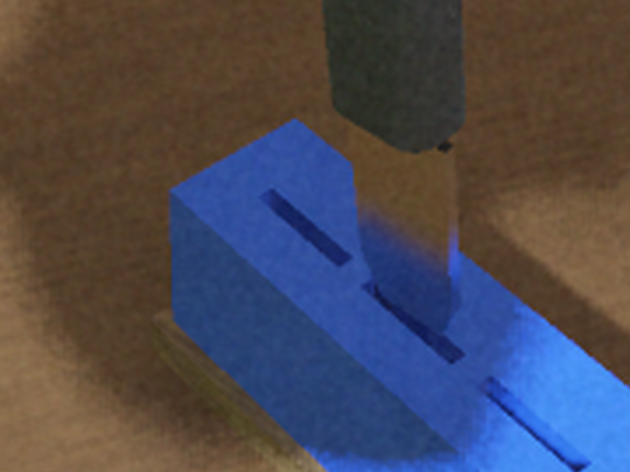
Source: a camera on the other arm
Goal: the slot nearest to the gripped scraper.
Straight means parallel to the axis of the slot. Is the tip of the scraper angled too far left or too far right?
Too far right

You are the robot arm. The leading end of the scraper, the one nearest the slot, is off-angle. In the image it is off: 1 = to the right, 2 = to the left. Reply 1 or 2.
1
